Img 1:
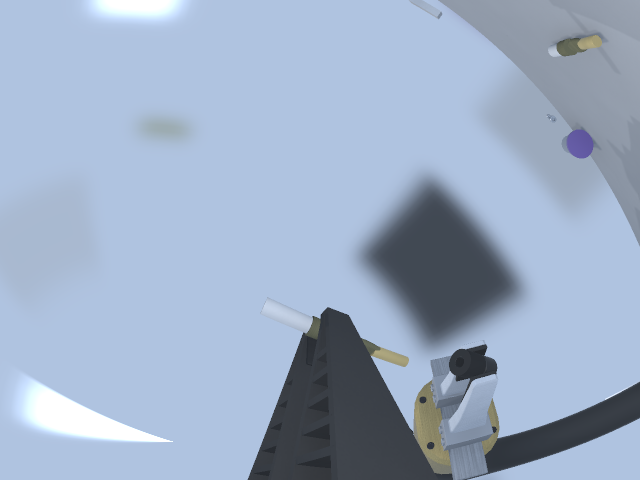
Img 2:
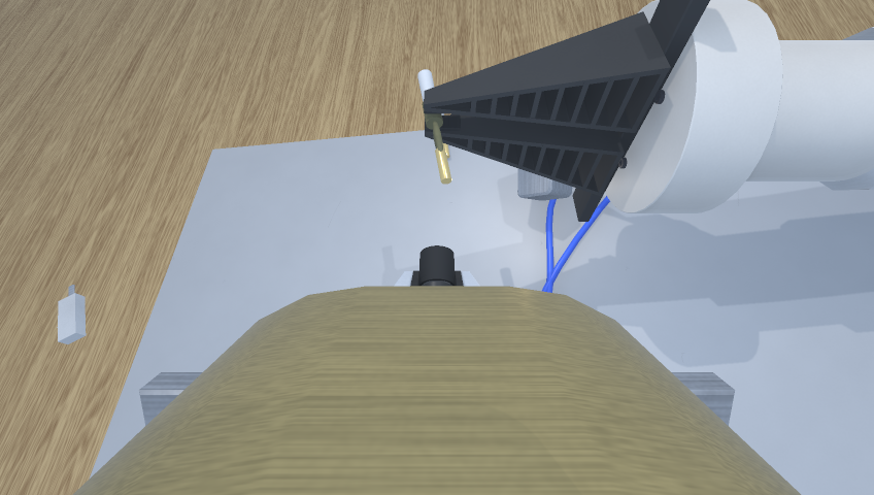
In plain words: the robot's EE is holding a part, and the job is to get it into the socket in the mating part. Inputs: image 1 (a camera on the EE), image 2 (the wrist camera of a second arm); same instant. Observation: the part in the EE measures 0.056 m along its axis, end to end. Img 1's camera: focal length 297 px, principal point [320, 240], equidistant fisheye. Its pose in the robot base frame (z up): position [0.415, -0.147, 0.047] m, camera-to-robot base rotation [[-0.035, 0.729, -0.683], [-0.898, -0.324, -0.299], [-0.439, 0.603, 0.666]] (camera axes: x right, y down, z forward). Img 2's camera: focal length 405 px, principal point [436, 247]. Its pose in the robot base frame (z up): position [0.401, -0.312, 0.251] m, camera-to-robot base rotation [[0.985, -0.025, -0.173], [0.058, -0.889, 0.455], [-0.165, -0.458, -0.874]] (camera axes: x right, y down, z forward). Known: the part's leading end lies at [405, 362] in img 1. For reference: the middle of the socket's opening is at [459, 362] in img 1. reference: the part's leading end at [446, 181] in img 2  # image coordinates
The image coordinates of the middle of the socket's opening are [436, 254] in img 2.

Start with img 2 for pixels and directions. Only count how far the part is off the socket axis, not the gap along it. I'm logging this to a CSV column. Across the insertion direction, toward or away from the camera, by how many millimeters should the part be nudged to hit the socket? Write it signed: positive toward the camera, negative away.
-5
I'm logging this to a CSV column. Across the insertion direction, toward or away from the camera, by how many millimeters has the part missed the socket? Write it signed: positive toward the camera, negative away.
5
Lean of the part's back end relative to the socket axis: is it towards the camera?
Yes
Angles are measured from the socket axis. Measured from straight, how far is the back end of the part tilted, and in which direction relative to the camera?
6.9°, toward the camera
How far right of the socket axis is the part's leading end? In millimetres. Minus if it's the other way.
4
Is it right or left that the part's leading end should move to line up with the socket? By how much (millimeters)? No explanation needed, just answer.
Left, 4 mm
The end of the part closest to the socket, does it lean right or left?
It leans right.
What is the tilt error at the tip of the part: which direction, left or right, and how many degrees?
Right, 9.1°
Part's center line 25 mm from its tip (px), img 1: [346, 340]
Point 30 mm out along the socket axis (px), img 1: [411, 347]
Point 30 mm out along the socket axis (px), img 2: [436, 188]
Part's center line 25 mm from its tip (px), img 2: [435, 130]
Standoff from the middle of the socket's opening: 30 mm
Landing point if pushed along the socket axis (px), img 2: [447, 247]
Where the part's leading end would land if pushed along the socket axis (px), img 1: [453, 374]
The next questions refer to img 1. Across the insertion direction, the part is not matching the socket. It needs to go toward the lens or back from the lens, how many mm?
Toward the lens, 1 mm.
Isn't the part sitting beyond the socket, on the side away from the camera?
Yes
